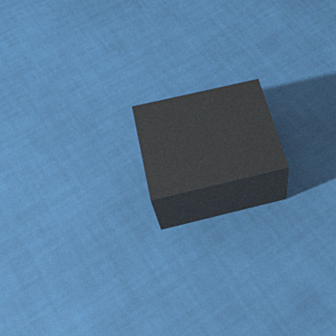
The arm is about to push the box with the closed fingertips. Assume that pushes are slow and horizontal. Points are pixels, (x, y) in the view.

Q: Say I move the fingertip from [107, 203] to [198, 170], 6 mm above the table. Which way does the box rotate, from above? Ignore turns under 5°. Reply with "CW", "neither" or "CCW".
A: neither

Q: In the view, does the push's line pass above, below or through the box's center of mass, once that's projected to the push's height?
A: Through it

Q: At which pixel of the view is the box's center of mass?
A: [210, 153]

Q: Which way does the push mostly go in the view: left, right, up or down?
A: right
